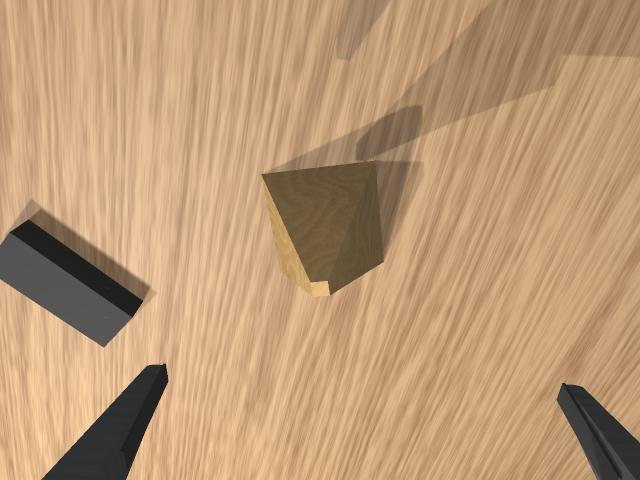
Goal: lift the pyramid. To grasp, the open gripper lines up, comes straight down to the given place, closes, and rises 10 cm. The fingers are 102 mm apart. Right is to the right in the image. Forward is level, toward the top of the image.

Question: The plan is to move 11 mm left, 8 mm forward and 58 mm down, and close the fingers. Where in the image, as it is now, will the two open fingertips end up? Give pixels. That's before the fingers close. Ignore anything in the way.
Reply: (185, 244) and (465, 256)

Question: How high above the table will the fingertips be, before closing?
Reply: 26 mm

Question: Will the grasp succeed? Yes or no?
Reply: Yes

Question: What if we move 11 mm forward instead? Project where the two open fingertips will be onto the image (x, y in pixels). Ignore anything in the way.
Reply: (161, 339) and (569, 358)
